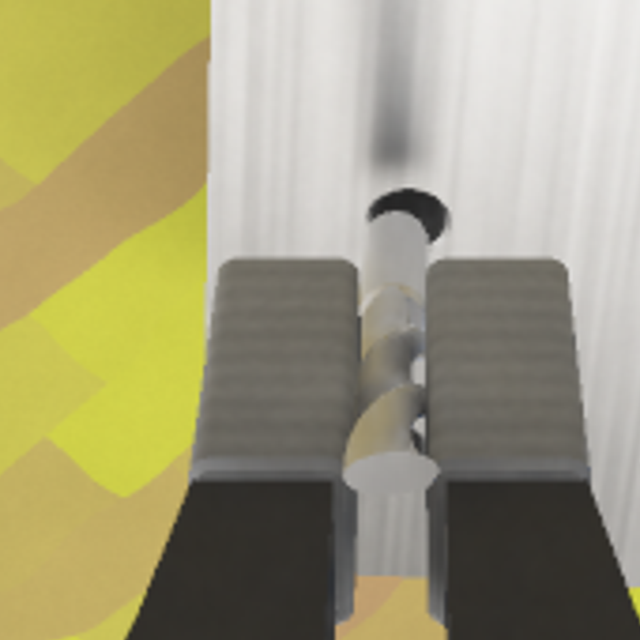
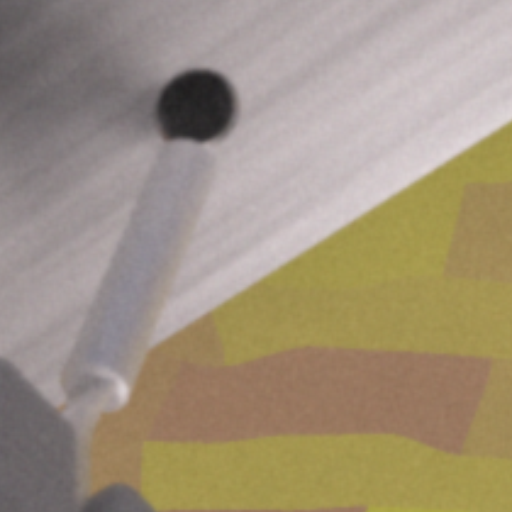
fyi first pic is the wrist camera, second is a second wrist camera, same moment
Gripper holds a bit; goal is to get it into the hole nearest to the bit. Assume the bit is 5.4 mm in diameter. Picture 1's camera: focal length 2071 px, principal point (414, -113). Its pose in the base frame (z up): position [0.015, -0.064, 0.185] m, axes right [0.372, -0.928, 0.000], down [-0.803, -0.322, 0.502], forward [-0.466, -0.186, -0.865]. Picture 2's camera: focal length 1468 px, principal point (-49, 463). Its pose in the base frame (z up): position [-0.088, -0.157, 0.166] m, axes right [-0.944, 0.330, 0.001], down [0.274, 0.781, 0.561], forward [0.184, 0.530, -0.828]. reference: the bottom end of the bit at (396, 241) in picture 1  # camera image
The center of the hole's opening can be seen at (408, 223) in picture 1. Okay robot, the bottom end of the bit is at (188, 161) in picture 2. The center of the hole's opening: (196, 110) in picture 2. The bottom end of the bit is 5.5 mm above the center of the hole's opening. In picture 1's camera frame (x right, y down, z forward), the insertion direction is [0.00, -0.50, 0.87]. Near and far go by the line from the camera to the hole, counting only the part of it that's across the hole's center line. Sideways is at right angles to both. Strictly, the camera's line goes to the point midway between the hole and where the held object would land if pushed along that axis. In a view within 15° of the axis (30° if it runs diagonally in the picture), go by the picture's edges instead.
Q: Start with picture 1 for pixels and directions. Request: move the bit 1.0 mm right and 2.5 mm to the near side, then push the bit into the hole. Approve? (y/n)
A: No. That move goes the wrong way. Swing the bit's back end 28° to the far side, pivoting on its leading end. Move the bit 1.0 mm right and 2.5 mm to the far side. Then slide it straight in.
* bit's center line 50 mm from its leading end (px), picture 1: (392, 415)
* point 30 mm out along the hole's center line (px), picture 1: (407, 479)
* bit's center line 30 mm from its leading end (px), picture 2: (81, 417)
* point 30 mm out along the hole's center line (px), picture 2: (255, 264)
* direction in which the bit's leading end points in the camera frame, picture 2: [0.35, -0.75, 0.56]
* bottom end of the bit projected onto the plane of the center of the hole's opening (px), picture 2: (179, 136)
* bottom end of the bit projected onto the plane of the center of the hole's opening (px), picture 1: (396, 200)
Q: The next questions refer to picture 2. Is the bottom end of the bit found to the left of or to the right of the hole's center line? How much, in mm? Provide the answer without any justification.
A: left, 2.1 mm
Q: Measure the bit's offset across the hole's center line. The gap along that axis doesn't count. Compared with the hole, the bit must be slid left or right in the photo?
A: Right
